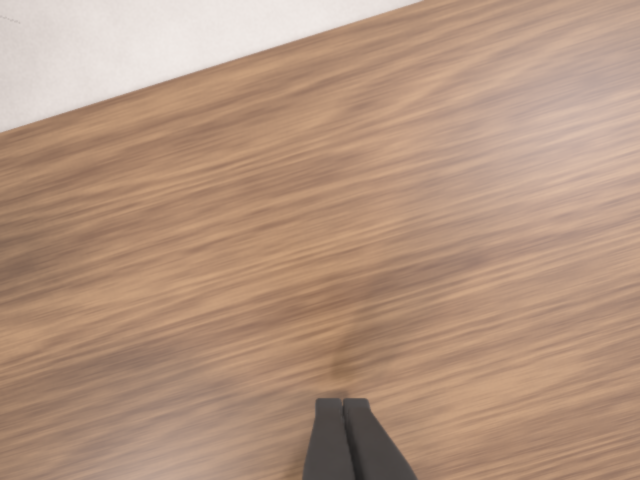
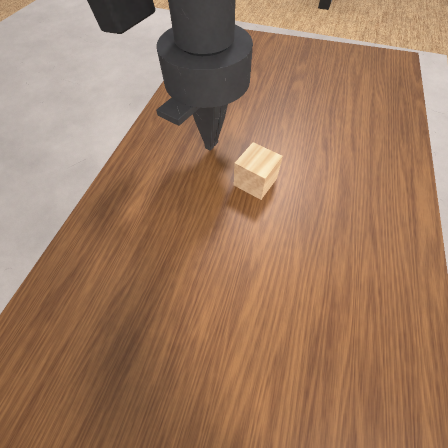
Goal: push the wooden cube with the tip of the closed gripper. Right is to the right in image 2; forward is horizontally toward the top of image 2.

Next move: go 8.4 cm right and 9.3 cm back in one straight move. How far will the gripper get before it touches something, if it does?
About 3.9 cm
